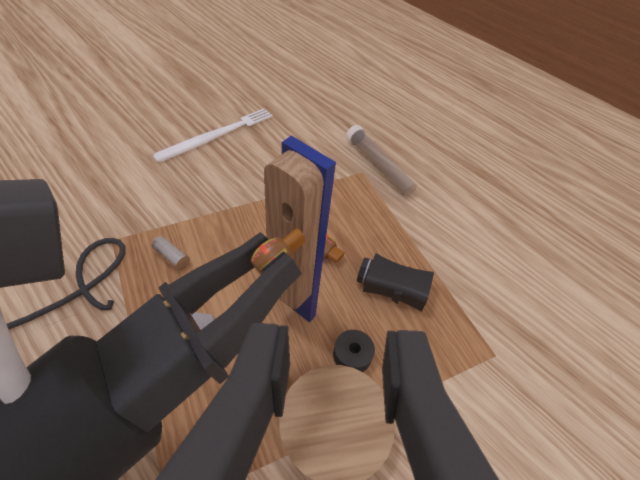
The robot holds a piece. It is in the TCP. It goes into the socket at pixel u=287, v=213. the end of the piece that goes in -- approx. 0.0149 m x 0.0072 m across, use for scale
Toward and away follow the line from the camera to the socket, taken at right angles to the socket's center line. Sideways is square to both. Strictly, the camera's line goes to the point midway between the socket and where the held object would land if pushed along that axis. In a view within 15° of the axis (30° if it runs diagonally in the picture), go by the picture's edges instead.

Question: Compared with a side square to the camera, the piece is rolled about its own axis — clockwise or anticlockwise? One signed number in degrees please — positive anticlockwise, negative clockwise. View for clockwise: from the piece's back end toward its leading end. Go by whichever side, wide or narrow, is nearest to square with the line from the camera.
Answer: 23
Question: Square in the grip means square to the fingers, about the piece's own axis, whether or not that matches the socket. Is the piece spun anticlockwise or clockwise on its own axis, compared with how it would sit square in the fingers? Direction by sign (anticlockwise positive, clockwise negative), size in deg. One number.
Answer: -30
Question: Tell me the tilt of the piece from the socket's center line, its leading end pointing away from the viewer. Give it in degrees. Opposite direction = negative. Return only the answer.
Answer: -18
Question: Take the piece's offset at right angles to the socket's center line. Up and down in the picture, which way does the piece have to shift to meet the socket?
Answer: Up
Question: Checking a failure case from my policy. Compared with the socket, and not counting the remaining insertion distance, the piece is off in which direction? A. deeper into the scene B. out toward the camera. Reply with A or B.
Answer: B
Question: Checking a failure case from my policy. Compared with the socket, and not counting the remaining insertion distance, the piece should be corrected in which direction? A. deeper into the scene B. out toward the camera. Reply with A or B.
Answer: A
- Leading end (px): (301, 235)
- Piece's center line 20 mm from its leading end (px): (275, 256)
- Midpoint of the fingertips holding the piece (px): (280, 251)
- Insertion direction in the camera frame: [0.63, -0.58, 0.52]
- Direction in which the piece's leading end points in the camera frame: [0.75, -0.63, 0.22]
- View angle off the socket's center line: 60 deg
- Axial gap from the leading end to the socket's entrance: 6.6 mm
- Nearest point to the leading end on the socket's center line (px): (280, 218)
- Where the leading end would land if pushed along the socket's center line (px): (308, 229)
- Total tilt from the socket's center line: 18 deg
